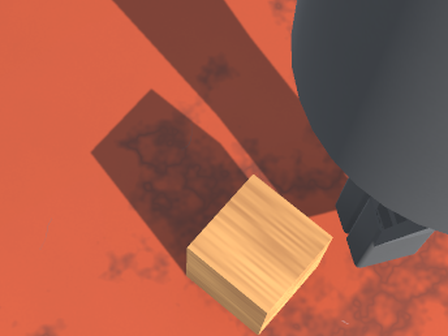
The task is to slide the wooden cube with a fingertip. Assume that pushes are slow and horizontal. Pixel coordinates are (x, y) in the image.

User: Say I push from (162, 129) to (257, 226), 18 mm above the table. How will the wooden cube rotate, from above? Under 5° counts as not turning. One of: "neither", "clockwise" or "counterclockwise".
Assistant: clockwise
